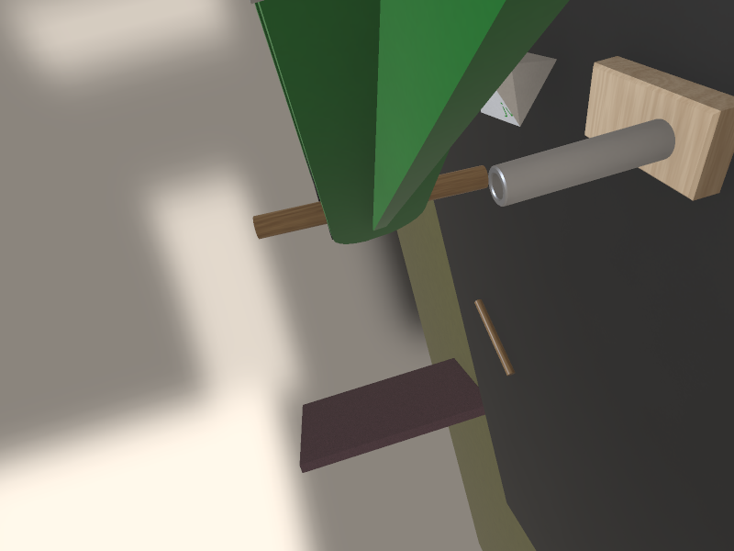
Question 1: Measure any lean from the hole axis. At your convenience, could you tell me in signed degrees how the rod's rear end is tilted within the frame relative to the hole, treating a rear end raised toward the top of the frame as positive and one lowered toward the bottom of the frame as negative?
+3°

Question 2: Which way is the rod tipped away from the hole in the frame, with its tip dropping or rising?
dropping

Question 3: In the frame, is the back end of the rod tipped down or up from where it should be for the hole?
up

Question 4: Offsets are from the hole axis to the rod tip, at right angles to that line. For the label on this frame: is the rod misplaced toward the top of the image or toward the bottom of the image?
Top

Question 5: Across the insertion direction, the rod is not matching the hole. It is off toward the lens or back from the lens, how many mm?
Back from the lens, 1 mm.

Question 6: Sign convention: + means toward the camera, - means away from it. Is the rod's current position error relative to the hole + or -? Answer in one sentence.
The error is -.

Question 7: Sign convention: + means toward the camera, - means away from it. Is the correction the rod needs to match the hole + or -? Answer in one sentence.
The correction is +.
